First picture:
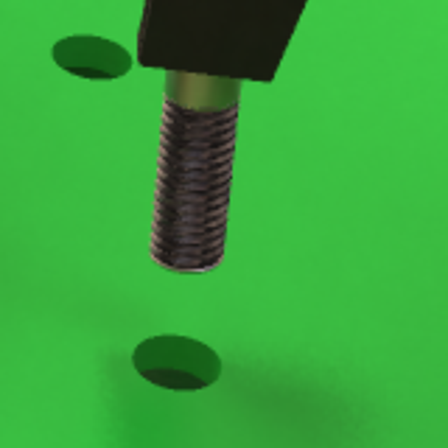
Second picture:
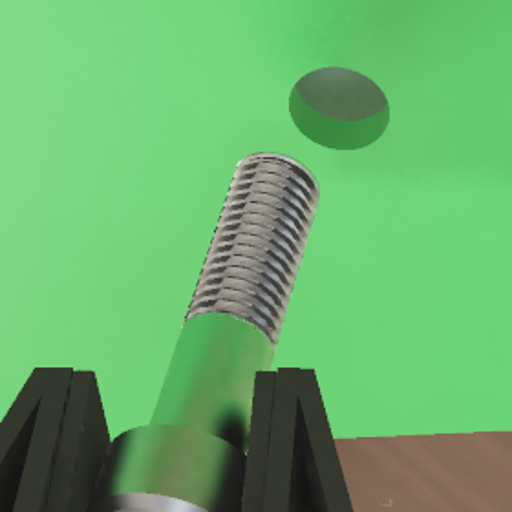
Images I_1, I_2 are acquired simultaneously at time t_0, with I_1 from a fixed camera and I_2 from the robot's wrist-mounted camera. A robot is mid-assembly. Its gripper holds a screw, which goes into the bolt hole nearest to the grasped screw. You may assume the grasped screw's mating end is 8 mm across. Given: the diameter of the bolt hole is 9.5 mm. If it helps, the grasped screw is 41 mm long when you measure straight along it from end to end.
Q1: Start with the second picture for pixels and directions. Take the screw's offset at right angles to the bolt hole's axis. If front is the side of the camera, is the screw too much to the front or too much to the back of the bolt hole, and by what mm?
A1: Too much to the back, 1.4 mm.

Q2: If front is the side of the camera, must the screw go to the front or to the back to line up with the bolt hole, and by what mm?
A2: To the front, 1.4 mm.

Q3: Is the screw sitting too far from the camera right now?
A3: Yes

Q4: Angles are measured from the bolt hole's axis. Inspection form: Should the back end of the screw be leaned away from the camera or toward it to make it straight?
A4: The back end should be leaned 5.2° toward the camera.

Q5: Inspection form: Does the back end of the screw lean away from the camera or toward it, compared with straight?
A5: The back end leans 5.2° away from the camera.

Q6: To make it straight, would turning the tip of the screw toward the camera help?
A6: No

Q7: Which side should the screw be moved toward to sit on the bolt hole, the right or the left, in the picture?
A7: right

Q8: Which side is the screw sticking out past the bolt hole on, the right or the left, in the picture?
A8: left

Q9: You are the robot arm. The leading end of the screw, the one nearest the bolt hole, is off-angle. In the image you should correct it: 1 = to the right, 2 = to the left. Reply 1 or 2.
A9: 2

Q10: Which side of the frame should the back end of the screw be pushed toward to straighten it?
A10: Right

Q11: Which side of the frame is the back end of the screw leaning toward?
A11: Left
